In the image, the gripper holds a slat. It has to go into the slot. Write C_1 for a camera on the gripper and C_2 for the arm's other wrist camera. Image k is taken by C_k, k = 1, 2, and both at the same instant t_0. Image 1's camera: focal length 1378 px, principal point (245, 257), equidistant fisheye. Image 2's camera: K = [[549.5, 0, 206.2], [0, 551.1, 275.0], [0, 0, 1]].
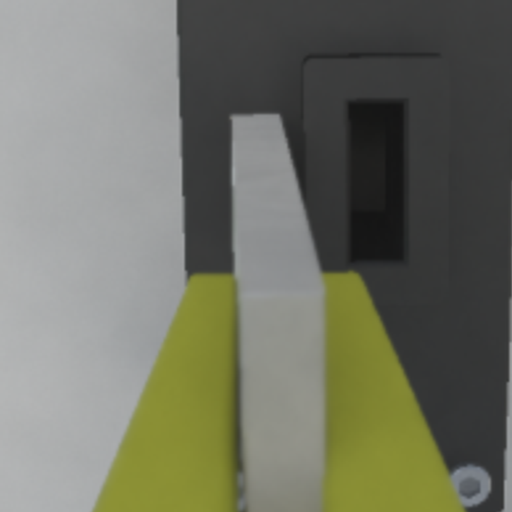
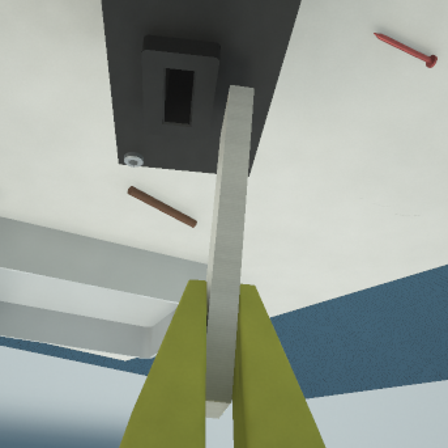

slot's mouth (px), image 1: (377, 183)
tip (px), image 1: (256, 191)
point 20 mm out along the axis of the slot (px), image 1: (390, 217)
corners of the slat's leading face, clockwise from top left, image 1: (231, 114), (279, 113), (281, 266), (234, 267)
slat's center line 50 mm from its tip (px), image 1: (270, 308)
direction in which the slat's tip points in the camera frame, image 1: [-0.02, -0.26, 0.96]
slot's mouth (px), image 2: (178, 99)
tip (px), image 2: (236, 112)
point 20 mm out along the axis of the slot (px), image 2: (172, 163)
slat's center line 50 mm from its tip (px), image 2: (221, 285)
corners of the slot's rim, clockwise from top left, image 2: (165, 69), (194, 72), (189, 125), (164, 123)
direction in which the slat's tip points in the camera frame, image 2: [0.09, -0.91, 0.40]
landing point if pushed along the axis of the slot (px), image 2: (236, 105)
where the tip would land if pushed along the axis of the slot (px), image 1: (256, 188)

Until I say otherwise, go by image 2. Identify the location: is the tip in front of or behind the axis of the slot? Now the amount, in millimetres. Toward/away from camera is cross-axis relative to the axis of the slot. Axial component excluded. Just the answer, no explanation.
behind, 0.4 mm

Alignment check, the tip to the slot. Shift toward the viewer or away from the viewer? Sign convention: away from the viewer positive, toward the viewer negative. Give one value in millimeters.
-0.4

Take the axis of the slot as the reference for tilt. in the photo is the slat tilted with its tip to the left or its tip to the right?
right

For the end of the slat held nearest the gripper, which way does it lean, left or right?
left

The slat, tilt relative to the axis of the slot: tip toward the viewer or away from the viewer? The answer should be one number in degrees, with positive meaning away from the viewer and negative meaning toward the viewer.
1

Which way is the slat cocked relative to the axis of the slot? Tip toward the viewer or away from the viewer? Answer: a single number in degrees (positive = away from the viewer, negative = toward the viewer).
1

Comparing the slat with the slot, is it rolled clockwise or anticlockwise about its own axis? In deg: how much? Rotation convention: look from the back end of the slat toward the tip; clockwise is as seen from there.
0°
